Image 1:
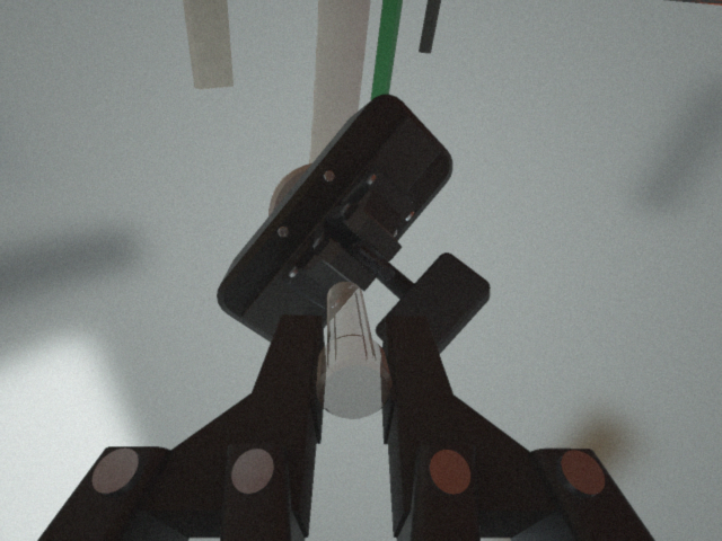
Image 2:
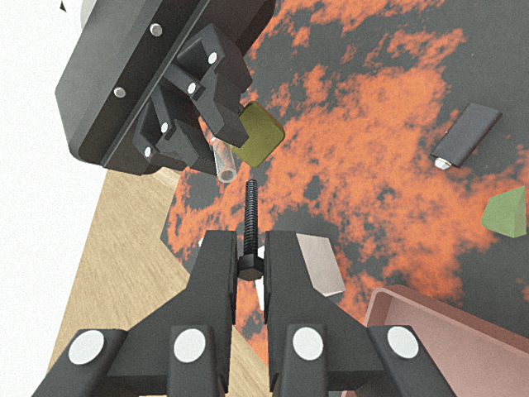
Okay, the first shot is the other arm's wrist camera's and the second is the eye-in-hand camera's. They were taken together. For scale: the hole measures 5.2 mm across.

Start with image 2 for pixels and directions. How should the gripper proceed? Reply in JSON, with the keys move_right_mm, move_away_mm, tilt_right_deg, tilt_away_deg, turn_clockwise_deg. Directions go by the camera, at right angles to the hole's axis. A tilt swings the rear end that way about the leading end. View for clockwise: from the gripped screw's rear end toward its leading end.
{"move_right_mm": -7.9, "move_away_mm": 9.8, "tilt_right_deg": 11, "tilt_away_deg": 1, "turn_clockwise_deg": 0}
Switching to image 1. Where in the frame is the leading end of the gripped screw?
[387, 273]
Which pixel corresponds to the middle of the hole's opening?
[345, 297]
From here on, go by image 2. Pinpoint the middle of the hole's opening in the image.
[227, 175]
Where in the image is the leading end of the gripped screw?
[251, 182]
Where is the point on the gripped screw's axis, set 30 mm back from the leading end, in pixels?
[250, 262]
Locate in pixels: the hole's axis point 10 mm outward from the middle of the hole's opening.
[230, 192]
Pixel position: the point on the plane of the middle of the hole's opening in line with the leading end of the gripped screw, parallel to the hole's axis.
[242, 151]
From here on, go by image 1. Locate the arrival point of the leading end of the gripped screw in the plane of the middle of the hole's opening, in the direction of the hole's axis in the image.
[400, 306]
